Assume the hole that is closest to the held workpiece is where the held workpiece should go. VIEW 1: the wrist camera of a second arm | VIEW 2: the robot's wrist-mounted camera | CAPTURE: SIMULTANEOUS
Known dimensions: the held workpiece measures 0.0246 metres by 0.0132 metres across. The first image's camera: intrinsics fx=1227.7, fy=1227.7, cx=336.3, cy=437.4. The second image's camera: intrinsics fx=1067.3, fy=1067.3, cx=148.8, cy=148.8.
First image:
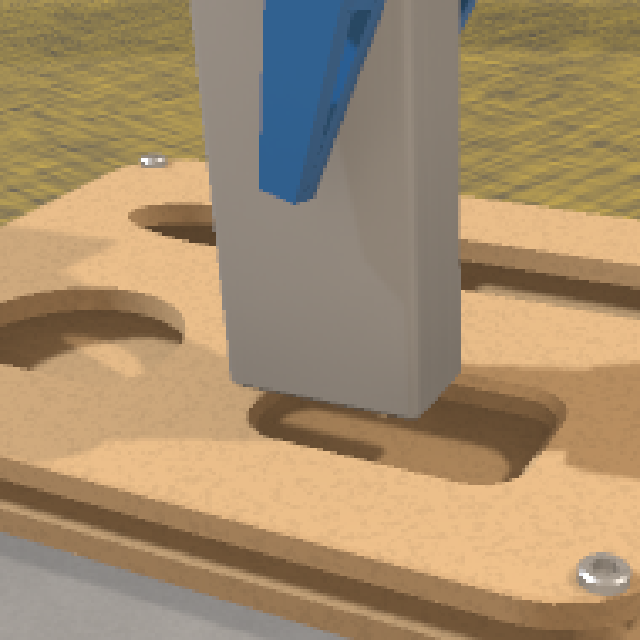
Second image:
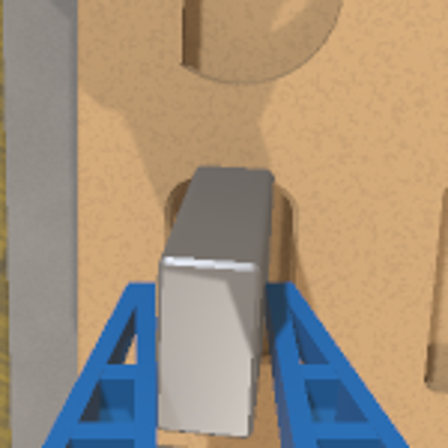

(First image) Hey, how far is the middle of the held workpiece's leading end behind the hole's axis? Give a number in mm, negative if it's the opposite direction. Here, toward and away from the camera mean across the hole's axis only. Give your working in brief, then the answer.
The first image: leading end at (345, 379), hole at (406, 412)
The second image: leading end at (231, 235), hole at (228, 273)
Let g be the gap along the axis, d the offset away from the first image's camera, and s the offset to the right in the first image
s ≈ -7.0 mm
In the first image it looks 3.8 mm out along the axis: 0.87 g + 0.49 d + 0.01 s = 3.8
In the second image it looks -0.8 mm across the axis (right is positive): 0.82 d + 0.57 s = -0.8
Solving: g = 2.3 mm, d = 3.9 mm
Answer: 3.9
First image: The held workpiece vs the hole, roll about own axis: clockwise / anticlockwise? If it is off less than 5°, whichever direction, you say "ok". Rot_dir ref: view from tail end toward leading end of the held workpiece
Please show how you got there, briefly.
Across its leading end, its midline runs from (260, 363) to (436, 397)
Matched to the hole, that would run from (260, 363) to (436, 397)
So it's rolled about 0°
Answer: ok
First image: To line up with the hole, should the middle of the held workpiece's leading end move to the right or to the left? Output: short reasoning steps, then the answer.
Leading end at (345, 379), hole at (406, 412)
Gap along the axis ≈ 2.3 mm
Pushed straight in, it lands at (346, 397)
Its miss has a component of 59.8 px to the left
Scale that way ≈ 8.58 px/mm
Offset = 59.8 / 8.58 = 7.0 mm
Answer: right
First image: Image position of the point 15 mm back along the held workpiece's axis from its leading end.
(338, 259)
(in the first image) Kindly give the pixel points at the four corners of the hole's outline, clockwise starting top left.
(239, 425), (324, 350), (569, 399), (506, 487)
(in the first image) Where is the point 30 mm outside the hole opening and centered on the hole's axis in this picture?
(404, 157)
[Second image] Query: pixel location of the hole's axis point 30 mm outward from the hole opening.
(213, 352)
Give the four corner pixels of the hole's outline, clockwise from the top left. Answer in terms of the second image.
(171, 182), (294, 189), (284, 362), (167, 352)
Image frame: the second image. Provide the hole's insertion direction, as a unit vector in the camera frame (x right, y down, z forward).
[0.15, -0.27, 0.95]
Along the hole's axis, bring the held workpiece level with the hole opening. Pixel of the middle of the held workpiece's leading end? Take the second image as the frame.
(232, 231)
